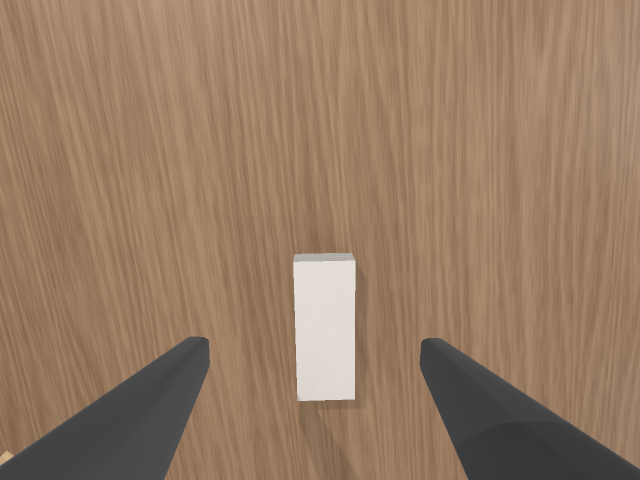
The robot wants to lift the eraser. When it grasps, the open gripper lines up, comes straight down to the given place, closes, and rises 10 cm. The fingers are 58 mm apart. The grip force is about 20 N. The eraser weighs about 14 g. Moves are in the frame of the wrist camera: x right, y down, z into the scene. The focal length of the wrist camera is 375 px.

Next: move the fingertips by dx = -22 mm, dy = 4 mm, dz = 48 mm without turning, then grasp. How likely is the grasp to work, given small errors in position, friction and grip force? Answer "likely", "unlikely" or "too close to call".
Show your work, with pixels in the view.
Open fingertips: (189, 325) and (333, 326)
Their height above the table: 8 mm
Way in: a finger hits the eraser at (334, 321).
Answer: unlikely
